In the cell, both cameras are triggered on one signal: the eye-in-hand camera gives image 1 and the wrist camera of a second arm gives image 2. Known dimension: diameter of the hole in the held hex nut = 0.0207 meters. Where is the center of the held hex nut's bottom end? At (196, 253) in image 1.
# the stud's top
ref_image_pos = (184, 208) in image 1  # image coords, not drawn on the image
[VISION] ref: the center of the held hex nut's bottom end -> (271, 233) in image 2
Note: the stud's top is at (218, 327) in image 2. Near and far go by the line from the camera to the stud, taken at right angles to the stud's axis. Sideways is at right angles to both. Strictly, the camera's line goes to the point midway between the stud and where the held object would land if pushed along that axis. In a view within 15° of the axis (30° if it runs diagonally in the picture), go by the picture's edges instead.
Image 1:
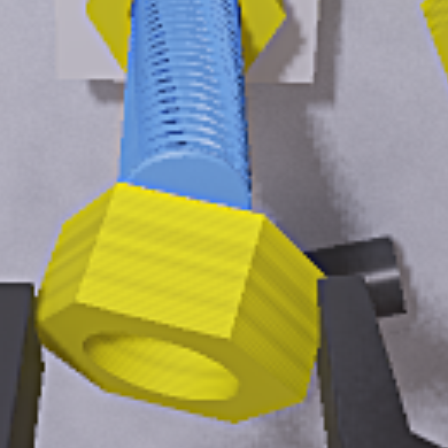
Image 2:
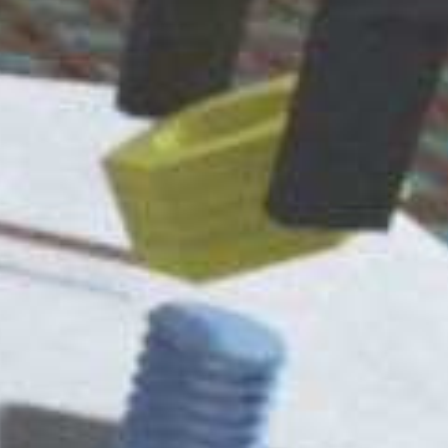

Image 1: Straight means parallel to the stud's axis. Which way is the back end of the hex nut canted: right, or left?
It's canted left.
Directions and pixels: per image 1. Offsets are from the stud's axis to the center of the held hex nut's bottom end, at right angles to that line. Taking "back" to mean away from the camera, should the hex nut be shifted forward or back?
back
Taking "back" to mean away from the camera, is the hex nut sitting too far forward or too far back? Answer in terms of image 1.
too far forward
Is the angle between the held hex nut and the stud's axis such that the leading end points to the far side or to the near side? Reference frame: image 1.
near side
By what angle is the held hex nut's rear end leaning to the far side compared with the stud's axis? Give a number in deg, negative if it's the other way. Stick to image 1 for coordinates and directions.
28
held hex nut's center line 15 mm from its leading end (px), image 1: (165, 354)
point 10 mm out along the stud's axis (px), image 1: (184, 250)
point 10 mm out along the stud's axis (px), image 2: (235, 261)
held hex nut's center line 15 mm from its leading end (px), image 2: (234, 131)
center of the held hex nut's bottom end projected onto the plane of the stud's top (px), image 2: (245, 333)
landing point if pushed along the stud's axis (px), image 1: (195, 189)
